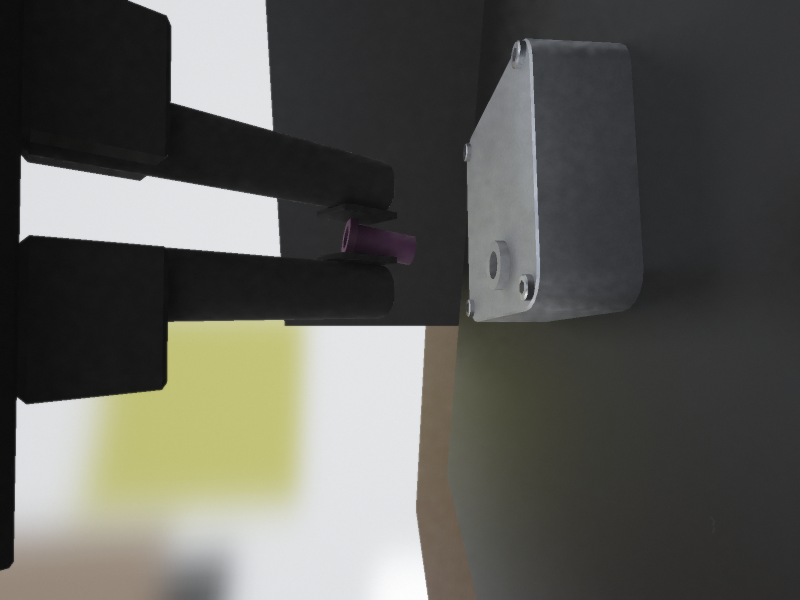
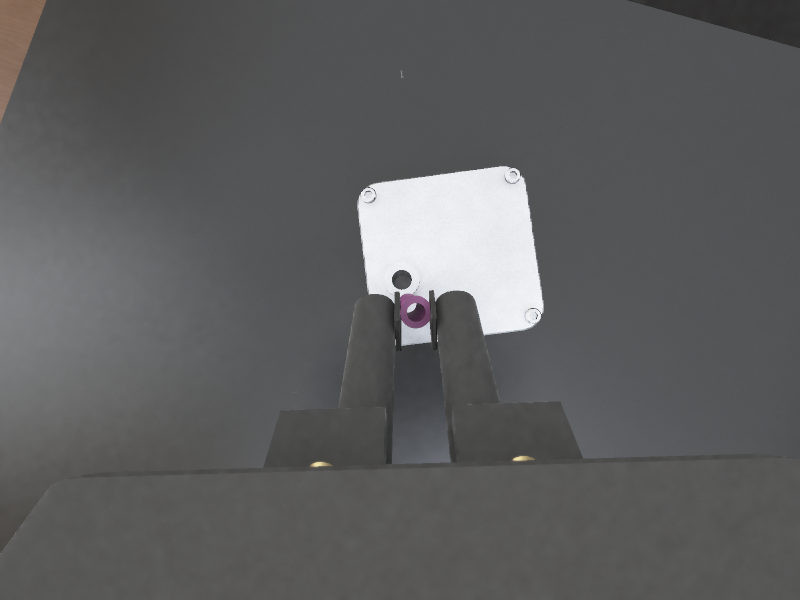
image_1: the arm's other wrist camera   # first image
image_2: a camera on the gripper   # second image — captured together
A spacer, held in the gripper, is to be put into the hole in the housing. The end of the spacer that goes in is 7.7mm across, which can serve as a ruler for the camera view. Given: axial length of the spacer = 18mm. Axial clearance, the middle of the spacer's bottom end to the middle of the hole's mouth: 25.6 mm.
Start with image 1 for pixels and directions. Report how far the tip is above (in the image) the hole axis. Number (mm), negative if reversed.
3.8

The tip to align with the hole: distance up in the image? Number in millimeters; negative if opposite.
-3.8

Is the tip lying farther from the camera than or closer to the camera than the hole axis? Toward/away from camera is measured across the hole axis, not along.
closer

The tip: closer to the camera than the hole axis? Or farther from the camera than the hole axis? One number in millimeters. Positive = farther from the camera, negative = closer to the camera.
-11.1

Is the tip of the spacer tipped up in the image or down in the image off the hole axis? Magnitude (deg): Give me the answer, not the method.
10° down

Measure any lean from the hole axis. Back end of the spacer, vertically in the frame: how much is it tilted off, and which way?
10°, up

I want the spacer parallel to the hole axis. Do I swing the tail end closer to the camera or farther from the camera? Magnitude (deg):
11° farther

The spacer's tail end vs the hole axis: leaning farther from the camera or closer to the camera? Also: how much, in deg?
11° closer

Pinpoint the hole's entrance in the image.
(493, 265)

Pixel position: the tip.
(411, 250)

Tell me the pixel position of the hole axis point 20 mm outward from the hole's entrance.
(426, 264)

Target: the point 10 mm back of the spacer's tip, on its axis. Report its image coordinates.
(375, 243)

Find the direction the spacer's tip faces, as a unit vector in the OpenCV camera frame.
[0.95, 0.16, 0.27]

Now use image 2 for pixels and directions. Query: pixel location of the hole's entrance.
(401, 279)

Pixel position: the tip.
(407, 304)

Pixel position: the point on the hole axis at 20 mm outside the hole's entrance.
(400, 274)

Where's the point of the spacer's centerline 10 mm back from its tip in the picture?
(412, 308)

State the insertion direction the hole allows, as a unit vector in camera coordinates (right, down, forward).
[0.03, 0.06, 1.00]

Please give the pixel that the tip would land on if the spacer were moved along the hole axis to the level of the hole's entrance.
(409, 307)

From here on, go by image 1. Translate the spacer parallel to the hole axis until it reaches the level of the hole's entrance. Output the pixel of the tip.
(505, 251)
